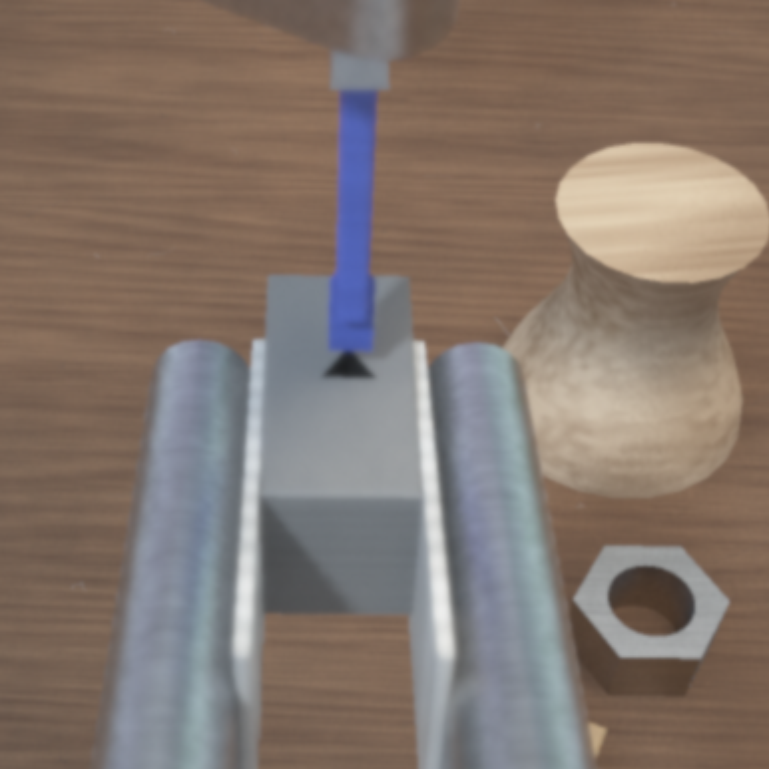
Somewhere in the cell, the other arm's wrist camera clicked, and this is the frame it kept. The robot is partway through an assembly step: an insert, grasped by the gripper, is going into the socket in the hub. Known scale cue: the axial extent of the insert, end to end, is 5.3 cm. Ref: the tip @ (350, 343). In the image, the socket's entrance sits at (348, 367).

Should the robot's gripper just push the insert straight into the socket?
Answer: Yes. It's lined up and straight, so push it straight in.
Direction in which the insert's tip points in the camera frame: [-0.02, 0.66, 0.75]
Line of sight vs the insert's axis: 50.1°
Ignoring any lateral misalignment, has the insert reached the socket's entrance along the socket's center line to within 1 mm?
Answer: No
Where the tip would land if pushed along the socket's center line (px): (349, 366)
